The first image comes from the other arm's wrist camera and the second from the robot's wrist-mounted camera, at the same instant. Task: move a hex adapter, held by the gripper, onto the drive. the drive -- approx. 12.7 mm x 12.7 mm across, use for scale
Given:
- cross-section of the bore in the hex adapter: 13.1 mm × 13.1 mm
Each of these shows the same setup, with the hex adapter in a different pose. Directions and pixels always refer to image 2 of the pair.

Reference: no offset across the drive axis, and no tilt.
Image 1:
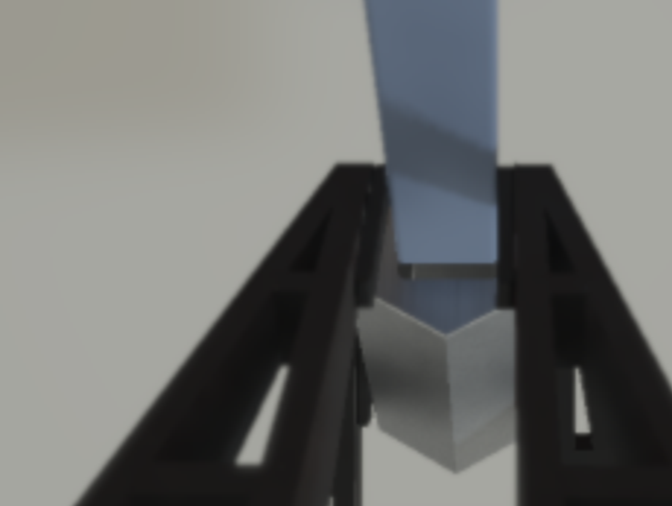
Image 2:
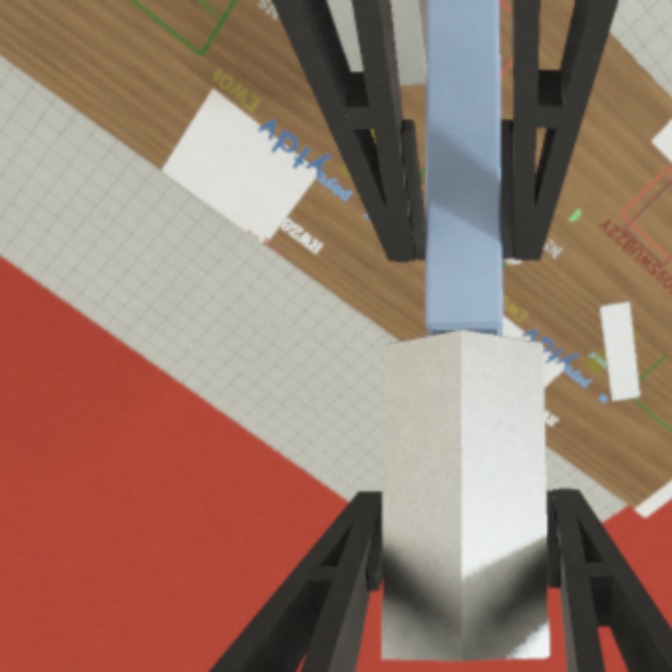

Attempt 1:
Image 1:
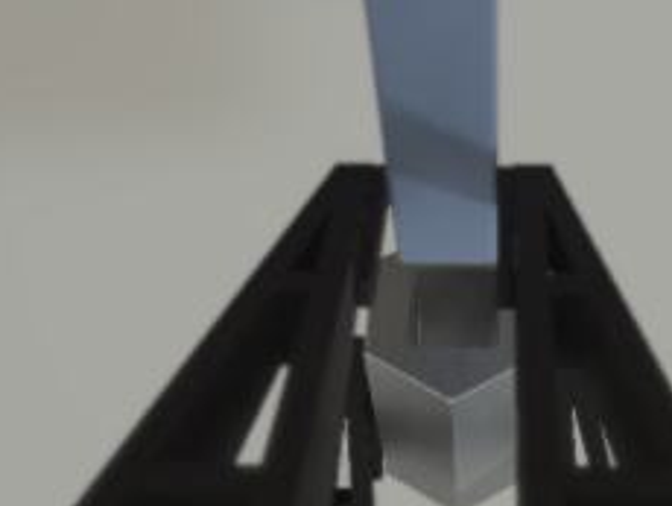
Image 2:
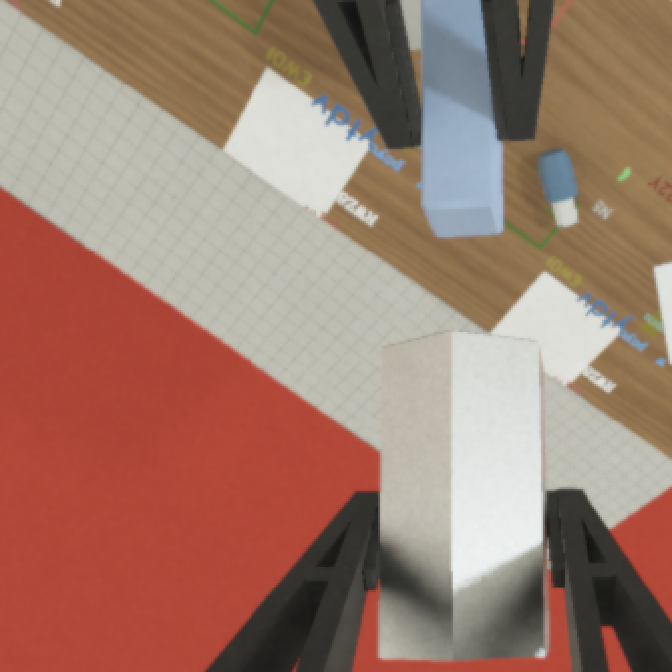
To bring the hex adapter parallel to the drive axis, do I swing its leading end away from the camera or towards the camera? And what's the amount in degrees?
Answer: 0°
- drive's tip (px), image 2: [463, 222]

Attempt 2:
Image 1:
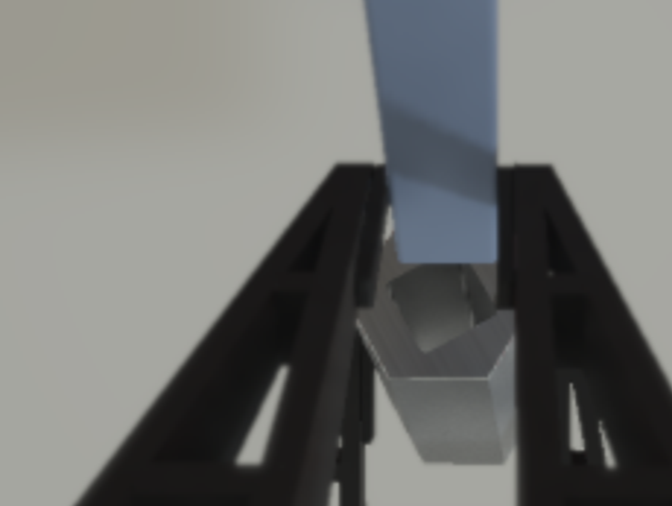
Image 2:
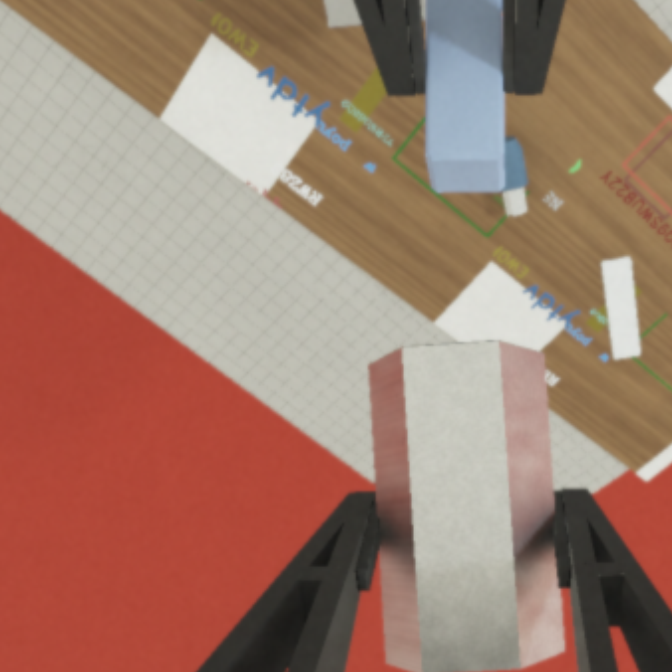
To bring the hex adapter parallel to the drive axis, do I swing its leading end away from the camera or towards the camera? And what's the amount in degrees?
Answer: away, 6°
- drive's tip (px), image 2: [466, 176]

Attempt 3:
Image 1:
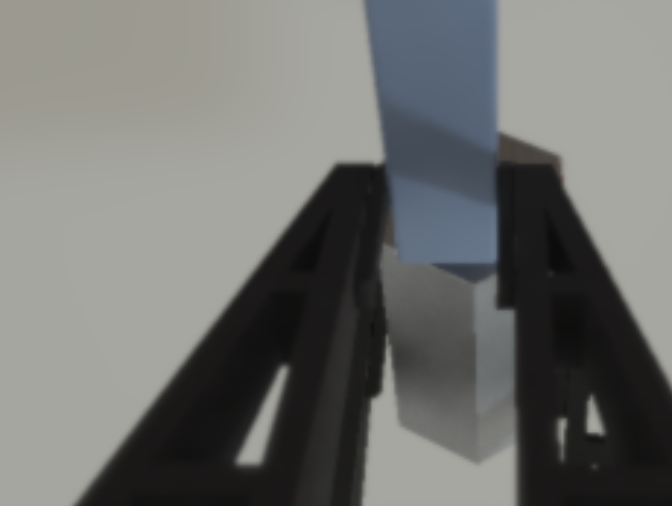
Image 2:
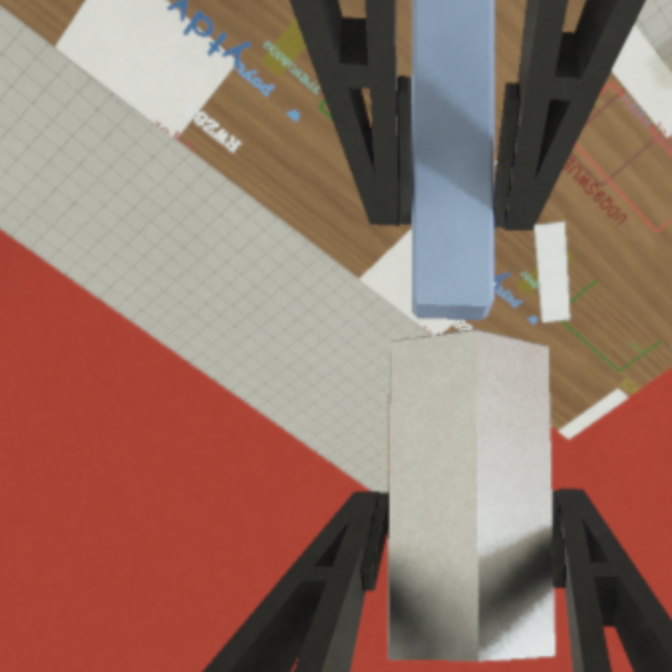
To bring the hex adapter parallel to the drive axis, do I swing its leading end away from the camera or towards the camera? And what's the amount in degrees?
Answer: towards, 7°
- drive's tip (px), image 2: [451, 312]

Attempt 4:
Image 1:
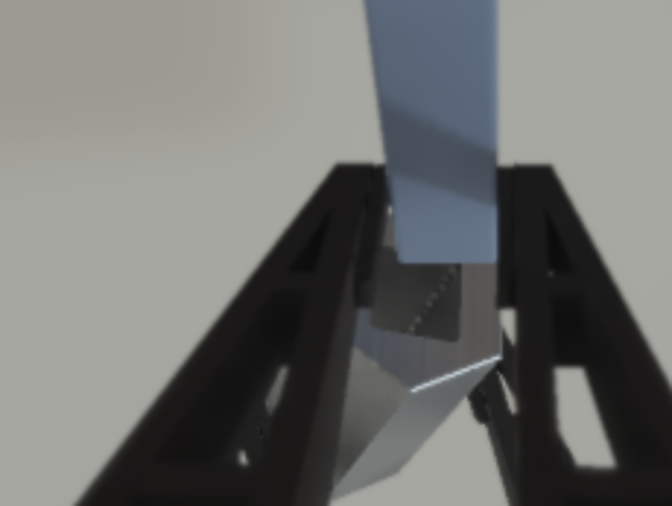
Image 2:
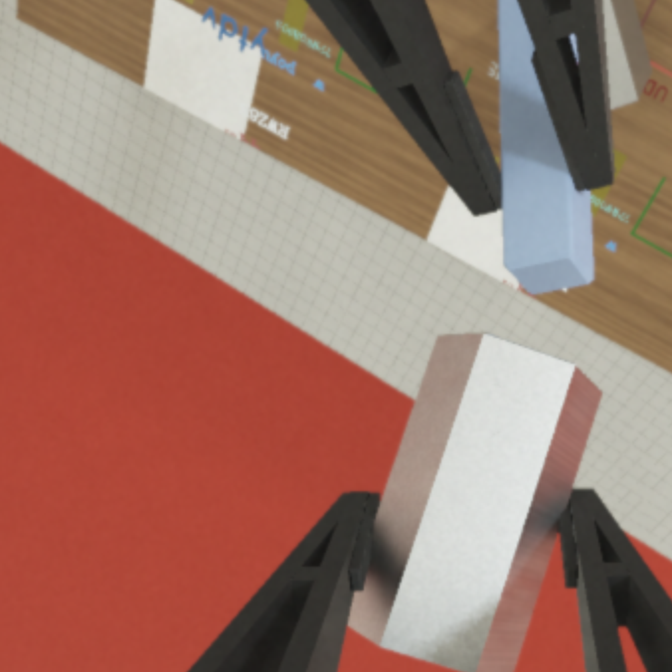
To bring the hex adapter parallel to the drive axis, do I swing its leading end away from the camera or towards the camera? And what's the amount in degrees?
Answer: away, 7°
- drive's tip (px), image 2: [549, 277]

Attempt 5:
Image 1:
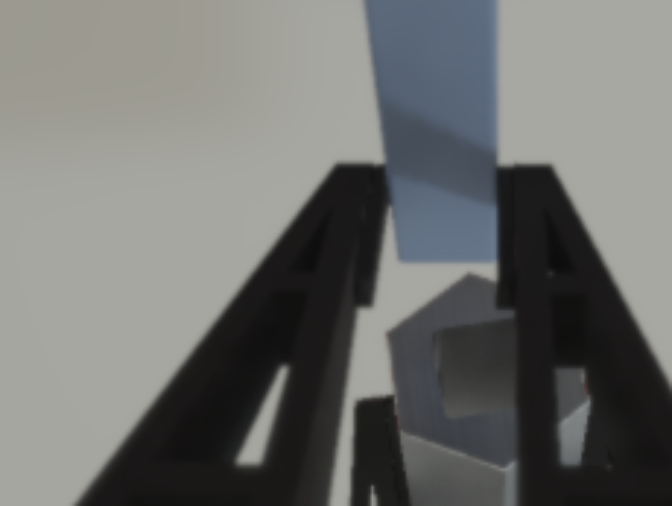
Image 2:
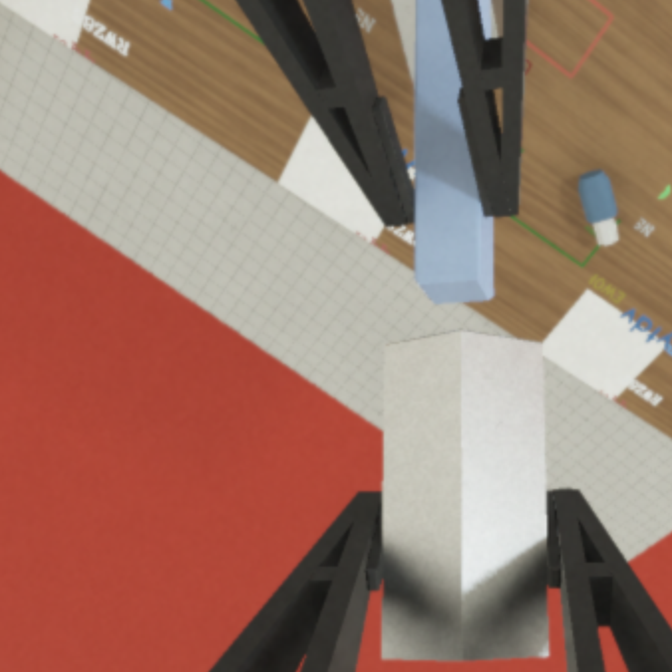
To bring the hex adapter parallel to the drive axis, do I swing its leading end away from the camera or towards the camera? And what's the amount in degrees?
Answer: 0°
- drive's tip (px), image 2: [455, 292]
